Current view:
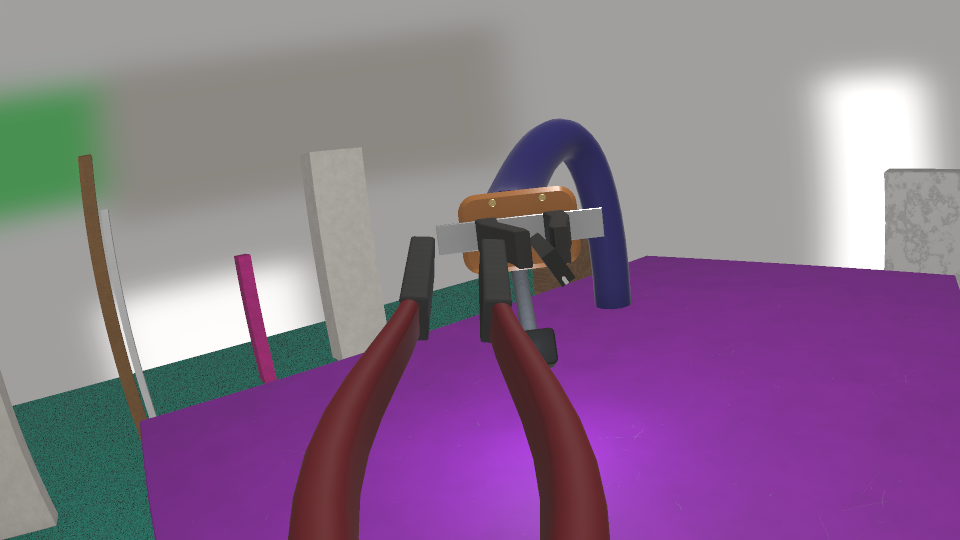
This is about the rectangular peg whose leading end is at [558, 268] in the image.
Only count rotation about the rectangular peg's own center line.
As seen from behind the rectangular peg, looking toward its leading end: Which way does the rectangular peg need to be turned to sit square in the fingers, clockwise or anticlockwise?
Anticlockwise
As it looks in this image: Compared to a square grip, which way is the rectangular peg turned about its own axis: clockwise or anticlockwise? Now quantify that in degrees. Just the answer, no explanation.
Anticlockwise, 30°
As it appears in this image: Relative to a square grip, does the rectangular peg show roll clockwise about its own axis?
No
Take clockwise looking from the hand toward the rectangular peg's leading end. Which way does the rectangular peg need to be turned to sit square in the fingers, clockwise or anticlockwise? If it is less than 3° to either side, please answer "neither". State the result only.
Anticlockwise
